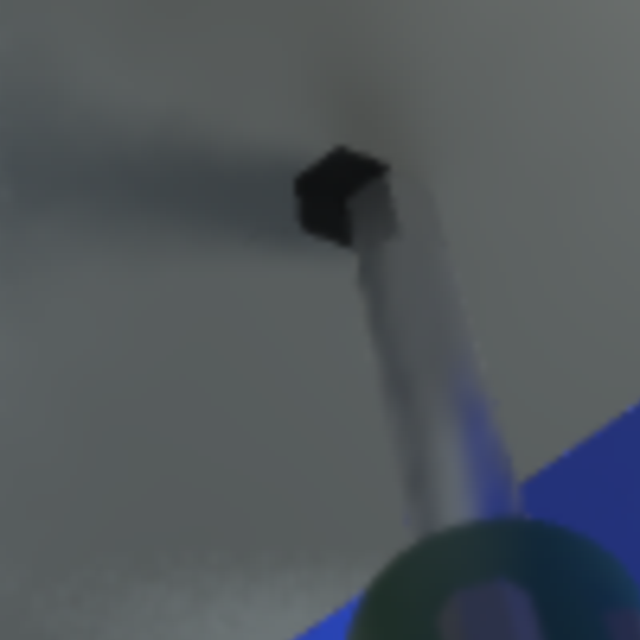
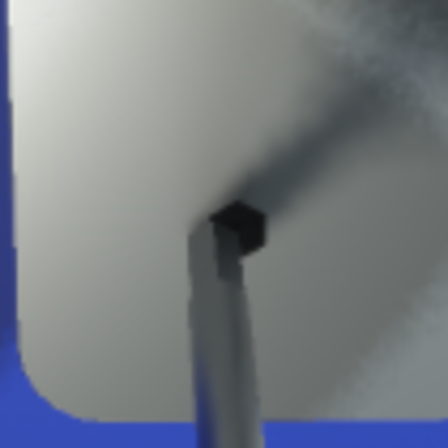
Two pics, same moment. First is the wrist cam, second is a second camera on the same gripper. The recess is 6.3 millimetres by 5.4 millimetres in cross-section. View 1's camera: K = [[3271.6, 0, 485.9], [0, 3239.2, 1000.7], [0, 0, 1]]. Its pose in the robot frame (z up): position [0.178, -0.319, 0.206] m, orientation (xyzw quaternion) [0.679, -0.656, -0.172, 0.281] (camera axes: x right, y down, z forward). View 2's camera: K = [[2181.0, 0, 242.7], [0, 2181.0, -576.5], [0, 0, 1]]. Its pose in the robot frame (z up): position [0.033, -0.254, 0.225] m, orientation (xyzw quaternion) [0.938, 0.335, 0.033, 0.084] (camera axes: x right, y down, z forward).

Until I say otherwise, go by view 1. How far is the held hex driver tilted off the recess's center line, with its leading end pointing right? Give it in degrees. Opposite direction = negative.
1

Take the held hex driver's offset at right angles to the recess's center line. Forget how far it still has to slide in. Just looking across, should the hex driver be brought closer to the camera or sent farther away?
closer

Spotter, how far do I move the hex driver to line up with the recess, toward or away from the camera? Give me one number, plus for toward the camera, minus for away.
+2 mm

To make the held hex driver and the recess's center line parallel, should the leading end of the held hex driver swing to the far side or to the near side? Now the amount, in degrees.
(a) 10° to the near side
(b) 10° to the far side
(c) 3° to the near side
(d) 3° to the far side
c

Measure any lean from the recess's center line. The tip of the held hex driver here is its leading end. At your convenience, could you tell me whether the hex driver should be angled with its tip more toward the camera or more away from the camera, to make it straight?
Toward
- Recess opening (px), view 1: [345, 198]
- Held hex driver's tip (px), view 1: [391, 216]
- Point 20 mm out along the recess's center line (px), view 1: [385, 359]
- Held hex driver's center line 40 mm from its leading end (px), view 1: [469, 535]
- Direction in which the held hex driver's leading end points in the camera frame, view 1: [-0.11, -0.56, 0.82]
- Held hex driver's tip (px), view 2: [213, 245]
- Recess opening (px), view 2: [238, 230]
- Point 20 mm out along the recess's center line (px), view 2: [238, 358]
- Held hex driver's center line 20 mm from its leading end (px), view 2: [224, 377]
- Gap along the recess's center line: 0 mm
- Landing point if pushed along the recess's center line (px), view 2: [213, 244]
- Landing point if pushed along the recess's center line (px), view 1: [390, 214]

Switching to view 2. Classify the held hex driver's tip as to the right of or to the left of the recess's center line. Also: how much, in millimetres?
Left, 2 mm

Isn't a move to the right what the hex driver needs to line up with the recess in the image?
Yes

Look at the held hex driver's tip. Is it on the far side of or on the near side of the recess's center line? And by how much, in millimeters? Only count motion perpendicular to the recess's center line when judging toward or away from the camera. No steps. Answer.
Far side, 1 mm

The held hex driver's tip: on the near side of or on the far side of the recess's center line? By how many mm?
Far side, 1 mm
